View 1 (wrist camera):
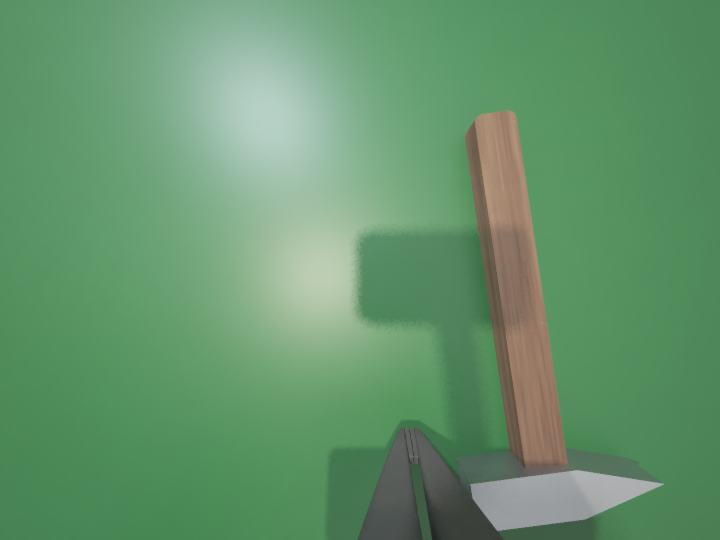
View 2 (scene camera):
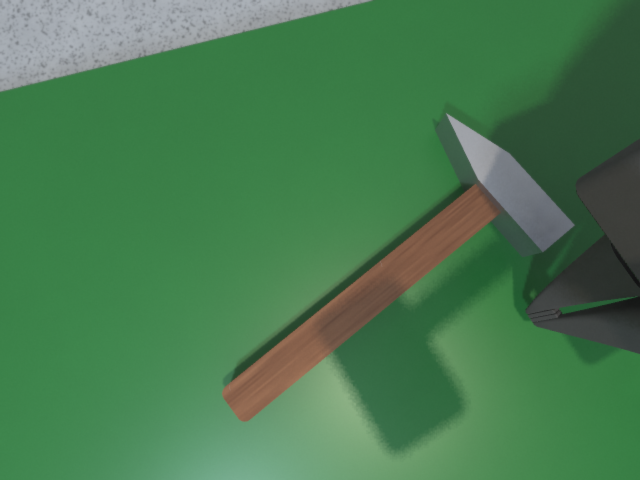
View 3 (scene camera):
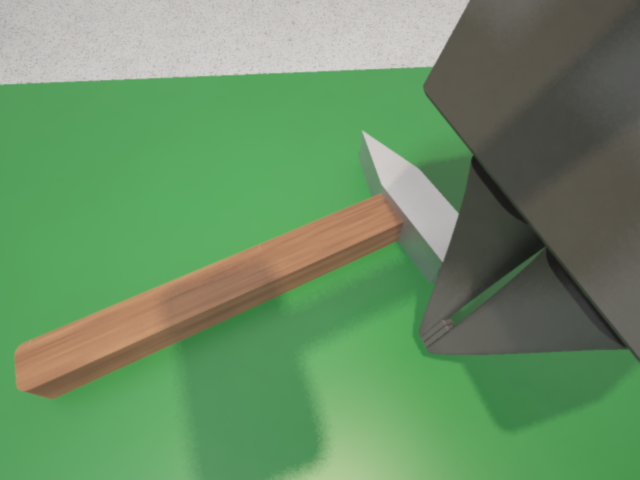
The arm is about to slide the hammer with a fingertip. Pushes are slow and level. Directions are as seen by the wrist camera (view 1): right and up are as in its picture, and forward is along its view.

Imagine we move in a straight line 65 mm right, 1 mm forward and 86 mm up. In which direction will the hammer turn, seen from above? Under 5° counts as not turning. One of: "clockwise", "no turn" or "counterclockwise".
clockwise
